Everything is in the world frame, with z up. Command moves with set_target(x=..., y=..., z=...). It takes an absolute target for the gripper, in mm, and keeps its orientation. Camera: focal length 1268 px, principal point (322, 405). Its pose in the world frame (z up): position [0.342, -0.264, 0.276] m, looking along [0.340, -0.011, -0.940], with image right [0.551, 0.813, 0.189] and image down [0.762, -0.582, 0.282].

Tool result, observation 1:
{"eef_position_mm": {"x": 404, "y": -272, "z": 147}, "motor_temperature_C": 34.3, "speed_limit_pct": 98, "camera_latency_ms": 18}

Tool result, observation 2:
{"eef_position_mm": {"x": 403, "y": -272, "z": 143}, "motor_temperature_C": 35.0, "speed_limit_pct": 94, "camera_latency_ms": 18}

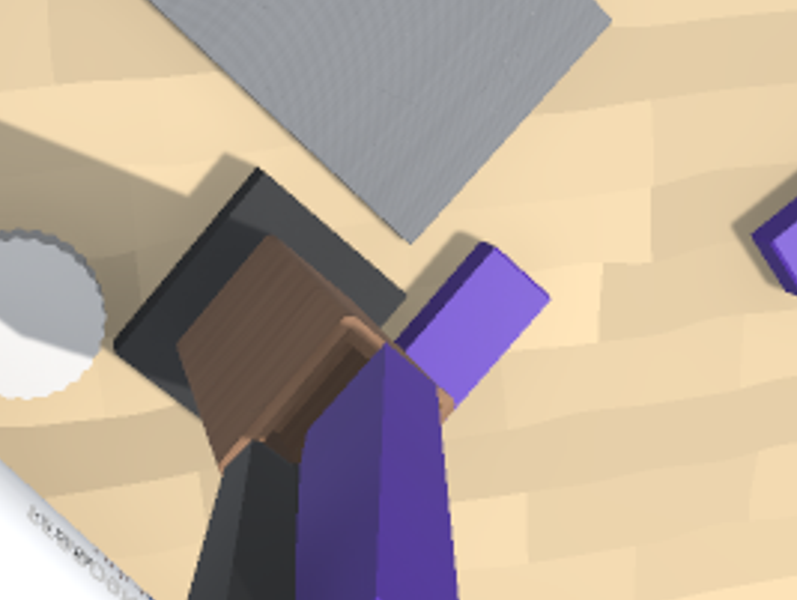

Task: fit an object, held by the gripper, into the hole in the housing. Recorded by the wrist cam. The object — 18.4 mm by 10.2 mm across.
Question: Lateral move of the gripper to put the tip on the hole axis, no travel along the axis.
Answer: set_target(x=405, y=-279, z=143)
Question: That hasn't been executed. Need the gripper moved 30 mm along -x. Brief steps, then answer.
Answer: Now at {"x": 403, "y": -272, "z": 143}
Move by {"x": -30, "y": 0, "z": 0}
x: 403 - 30 = 373
y: -272 + 0 = -272
z: 143 + 0 = 143
So: set_target(x=373, y=-272, z=143)
